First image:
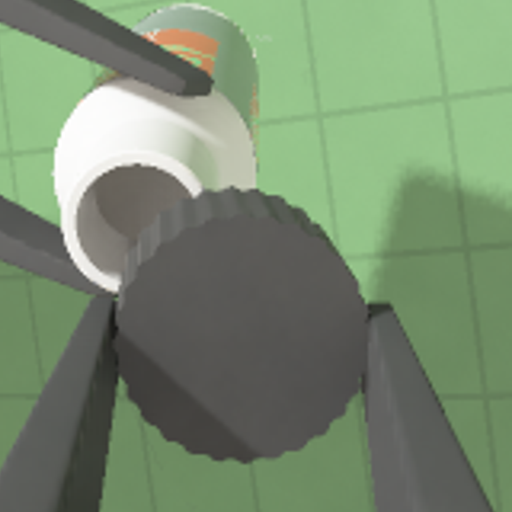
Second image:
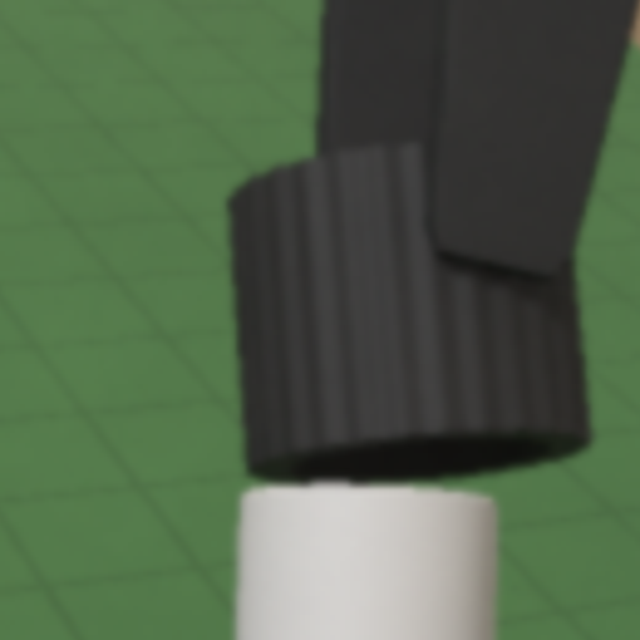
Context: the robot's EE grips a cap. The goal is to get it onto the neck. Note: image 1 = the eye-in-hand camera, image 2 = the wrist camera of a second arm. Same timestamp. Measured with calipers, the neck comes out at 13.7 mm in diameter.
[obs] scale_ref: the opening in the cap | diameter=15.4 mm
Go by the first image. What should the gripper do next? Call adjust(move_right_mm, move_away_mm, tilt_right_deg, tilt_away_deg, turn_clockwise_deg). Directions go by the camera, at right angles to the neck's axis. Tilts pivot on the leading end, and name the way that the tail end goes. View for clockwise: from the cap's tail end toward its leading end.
adjust(-9.5, -4.2, -3, 6, 0)
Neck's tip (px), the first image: (137, 224)
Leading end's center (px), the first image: (232, 298)
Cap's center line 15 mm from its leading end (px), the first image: (242, 337)
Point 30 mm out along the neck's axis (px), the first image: (103, 329)
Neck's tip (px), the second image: (369, 498)
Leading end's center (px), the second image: (419, 460)
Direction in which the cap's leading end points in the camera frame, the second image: [0.08, 0.96, -0.27]
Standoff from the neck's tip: 3 mm
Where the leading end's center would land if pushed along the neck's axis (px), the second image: (418, 516)
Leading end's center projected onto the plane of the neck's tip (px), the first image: (233, 288)
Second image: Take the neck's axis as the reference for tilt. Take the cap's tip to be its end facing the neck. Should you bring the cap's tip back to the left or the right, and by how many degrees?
The left, 6°
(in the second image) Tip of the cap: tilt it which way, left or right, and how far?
6° to the left
